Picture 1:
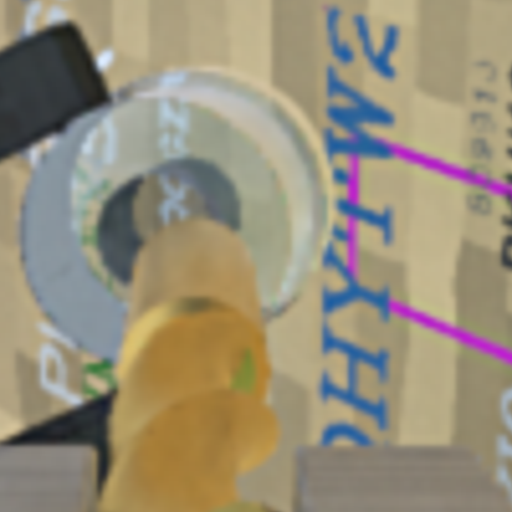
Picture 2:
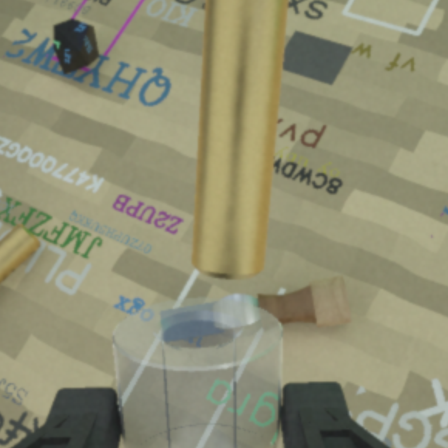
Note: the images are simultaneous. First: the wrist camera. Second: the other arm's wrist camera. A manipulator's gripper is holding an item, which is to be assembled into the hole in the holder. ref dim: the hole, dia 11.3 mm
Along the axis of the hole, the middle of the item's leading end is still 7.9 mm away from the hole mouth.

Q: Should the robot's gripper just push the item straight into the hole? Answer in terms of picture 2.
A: No. Swing the item's back end 5.1° to the left and 5.3° toward the viewer, pivoting on its leading end. Move the item 5 mm to the left and 3 mm toward the viewer. Then guide it straight in.
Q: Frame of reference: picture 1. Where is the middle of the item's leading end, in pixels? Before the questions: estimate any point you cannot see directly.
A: [194, 276]
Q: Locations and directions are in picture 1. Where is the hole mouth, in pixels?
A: [153, 236]
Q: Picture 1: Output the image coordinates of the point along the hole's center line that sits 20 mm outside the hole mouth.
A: [121, 260]
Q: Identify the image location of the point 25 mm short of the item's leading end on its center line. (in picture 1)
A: [194, 325]
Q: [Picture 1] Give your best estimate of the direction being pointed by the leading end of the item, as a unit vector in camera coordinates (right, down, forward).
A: [0.00, -0.25, 0.97]
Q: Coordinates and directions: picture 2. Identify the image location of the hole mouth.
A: [198, 328]
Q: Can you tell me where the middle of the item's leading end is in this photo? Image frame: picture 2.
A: [227, 271]
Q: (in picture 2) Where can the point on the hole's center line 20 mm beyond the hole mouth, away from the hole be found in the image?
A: [193, 197]
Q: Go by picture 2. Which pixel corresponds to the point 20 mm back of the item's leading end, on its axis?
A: [237, 134]
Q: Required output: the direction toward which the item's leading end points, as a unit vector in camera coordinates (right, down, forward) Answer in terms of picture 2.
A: [-0.08, 0.95, 0.32]
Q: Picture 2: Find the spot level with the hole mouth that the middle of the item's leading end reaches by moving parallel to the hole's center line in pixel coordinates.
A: [228, 319]
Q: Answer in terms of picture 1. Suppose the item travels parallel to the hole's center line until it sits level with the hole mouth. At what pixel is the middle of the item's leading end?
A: [204, 266]
